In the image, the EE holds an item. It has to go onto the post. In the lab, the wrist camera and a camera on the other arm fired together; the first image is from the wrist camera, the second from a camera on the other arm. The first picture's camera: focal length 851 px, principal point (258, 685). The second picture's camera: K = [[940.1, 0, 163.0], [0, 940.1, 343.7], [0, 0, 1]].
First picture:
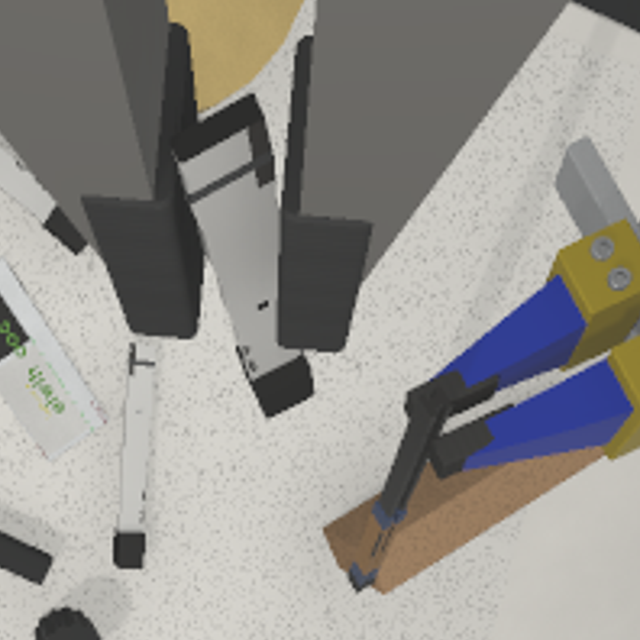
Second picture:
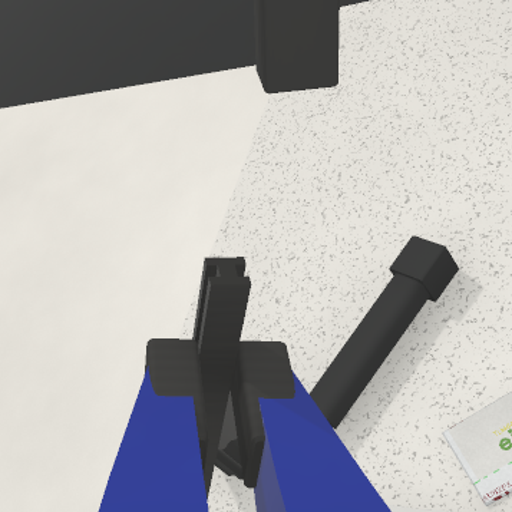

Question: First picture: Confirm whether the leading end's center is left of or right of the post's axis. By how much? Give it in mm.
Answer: Left, 32.4 mm
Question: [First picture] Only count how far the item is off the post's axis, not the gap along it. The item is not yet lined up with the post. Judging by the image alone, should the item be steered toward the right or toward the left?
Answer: Toward the right
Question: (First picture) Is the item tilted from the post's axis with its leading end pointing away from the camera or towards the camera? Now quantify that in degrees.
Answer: Away, 14 degrees
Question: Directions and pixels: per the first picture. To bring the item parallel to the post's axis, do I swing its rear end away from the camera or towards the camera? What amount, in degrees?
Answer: Away, 14 degrees
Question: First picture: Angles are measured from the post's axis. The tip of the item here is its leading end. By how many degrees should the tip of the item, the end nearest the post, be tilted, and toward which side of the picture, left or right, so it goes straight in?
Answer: 3° to the left
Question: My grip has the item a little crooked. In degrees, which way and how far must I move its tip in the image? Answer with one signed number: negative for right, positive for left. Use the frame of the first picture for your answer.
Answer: 3°
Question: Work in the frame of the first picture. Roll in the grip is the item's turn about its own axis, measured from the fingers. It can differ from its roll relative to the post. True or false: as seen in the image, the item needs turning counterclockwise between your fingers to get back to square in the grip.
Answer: False
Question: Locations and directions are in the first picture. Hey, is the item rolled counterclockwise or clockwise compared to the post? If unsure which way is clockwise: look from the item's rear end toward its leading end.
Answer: Clockwise
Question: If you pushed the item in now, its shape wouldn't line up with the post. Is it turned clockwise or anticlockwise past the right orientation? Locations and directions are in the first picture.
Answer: It's turned clockwise past it.
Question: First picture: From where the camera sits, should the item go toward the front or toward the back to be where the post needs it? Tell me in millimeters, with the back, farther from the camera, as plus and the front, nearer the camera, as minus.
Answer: +10.5 mm
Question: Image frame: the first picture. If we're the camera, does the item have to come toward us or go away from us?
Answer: away from us
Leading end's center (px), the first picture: (279, 383)
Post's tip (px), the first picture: (435, 401)
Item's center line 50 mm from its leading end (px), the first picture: (253, 279)
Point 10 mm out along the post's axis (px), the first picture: (446, 376)
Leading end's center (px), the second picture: (295, 78)
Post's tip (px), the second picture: (227, 270)
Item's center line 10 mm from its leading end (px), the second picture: (295, 11)
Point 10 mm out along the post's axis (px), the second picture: (237, 212)
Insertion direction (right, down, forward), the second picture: [-0.08, 0.69, 0.72]
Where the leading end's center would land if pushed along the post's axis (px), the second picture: (283, 141)
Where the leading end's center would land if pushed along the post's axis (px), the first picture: (277, 411)
